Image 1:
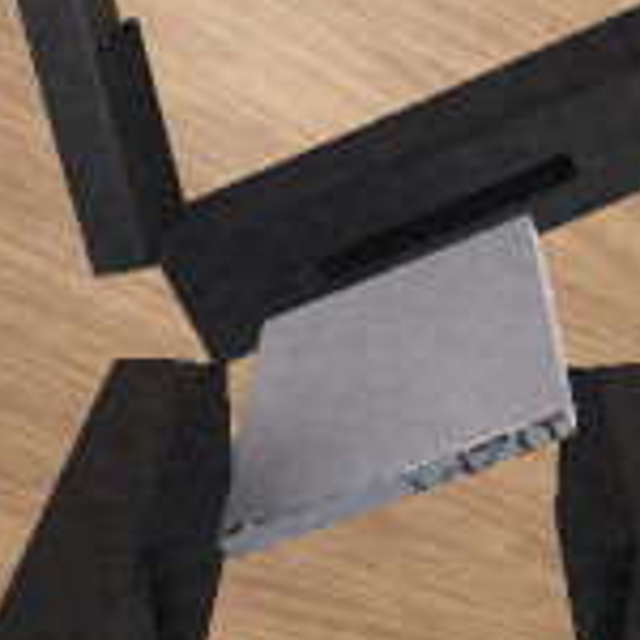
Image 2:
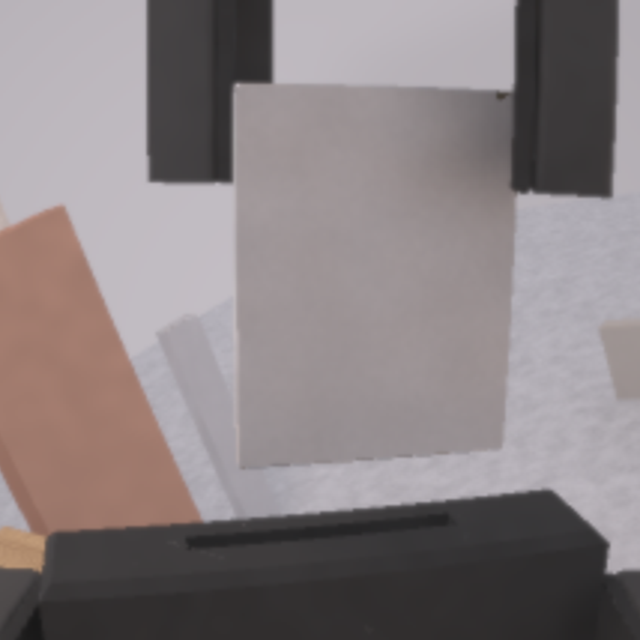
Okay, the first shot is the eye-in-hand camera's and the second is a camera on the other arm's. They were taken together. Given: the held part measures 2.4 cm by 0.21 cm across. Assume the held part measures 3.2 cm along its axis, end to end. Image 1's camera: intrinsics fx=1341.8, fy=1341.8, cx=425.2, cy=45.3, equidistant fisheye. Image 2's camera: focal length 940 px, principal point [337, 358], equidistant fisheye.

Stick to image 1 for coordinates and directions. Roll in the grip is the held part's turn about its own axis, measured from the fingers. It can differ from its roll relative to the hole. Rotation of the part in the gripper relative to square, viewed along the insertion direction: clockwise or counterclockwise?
Counterclockwise
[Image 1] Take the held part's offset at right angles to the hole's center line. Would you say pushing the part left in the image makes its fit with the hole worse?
Yes
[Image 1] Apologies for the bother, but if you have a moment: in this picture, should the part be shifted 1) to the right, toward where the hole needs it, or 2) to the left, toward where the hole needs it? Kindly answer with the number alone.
1
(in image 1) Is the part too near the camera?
No
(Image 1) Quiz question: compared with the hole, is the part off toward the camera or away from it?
Away from it
